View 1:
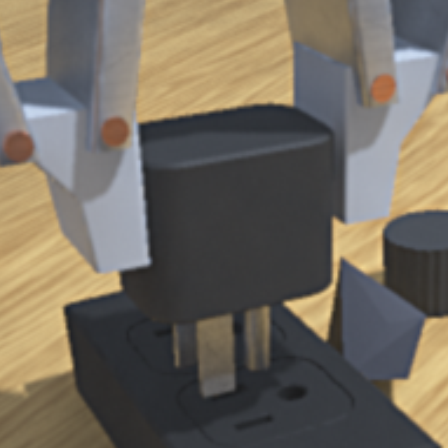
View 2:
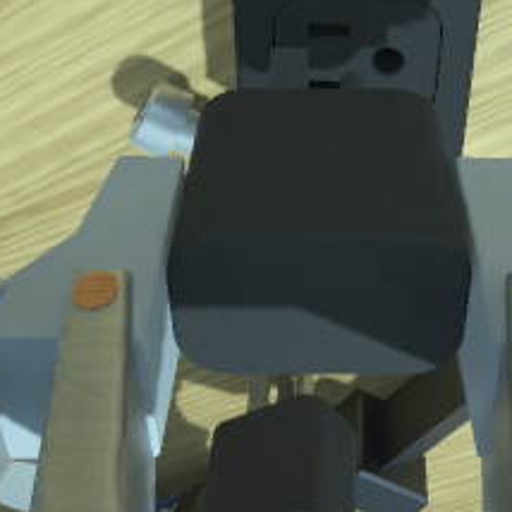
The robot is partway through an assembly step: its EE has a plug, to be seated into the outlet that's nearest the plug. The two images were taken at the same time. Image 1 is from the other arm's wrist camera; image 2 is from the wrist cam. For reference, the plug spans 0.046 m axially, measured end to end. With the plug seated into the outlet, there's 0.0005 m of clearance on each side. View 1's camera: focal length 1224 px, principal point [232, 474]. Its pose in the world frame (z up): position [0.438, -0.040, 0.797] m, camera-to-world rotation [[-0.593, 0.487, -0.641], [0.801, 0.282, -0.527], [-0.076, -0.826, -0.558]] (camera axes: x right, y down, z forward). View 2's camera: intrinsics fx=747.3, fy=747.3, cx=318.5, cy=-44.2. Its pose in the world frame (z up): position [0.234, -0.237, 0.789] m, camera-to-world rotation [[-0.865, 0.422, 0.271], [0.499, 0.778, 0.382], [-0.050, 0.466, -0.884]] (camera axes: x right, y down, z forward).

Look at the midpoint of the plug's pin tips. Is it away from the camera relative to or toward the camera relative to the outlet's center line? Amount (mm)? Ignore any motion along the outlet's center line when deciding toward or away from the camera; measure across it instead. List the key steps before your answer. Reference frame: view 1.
View 1: tip at [229, 373], outlet at [264, 399]
View 2: tip at [319, 80], outlet at [356, 60]
Let g be the gap along the axis, d the offset away from view 1's camera, and s the offset to the right in view 1
s ≈ -6.3 mm
In view 1 it looks 5.5 mm out along the axis: 0.86 g + 0.51 d + 0.01 s = 5.5
In view 2 it looks 3.5 mm out along the axis: 0.58 g - 0.75 d + 0.31 s = 3.5
Solving: g = 7.4 mm, d = -1.6 mm
Answer: toward, 1.6 mm
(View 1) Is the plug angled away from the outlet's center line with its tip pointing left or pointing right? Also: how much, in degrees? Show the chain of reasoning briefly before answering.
Tip at [229, 373]
30 mm back along its center line: [223, 223]
If it were straight, that would be at [216, 225]
The difference has a component of 6.9 px right
At about 5.61 px/mm, that's 6.9 / 5.61 = 1.2 mm
Its back end leans asin(1.2 / 30) = 2° that way, so its tip points left
Answer: left, 2°
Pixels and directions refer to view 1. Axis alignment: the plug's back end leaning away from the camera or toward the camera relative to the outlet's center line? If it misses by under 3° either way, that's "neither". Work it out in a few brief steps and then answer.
If it were straight, the plug would be seen about 61° from end-on
It's seen about 62° from end-on
Its back end leans 62 - 61 = 1° away from the camera, so its tip points toward the camera
Answer: neither
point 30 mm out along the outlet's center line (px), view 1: [254, 257]
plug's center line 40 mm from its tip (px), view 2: [318, 268]
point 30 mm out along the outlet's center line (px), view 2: [354, 178]
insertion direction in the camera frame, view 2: [0.05, -0.47, 0.88]
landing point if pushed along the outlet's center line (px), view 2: [321, 56]
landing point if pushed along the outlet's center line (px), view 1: [232, 406]
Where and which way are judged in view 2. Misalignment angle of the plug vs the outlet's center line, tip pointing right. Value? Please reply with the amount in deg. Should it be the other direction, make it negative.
-3
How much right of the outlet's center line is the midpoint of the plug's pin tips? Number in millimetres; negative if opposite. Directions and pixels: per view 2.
-6.4
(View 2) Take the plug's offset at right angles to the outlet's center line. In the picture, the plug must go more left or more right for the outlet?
More right
